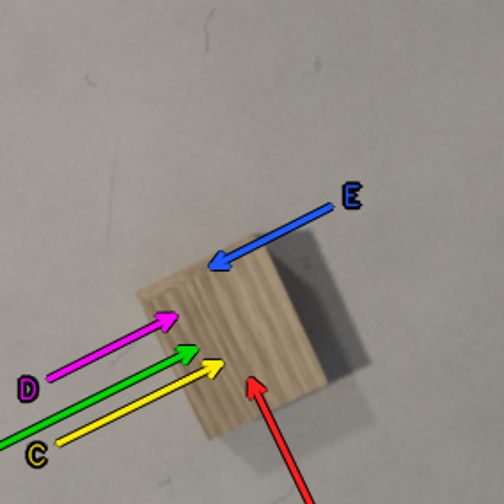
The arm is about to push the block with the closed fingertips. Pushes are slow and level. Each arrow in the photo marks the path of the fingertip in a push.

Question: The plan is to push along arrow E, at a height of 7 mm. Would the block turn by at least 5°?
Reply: Yes
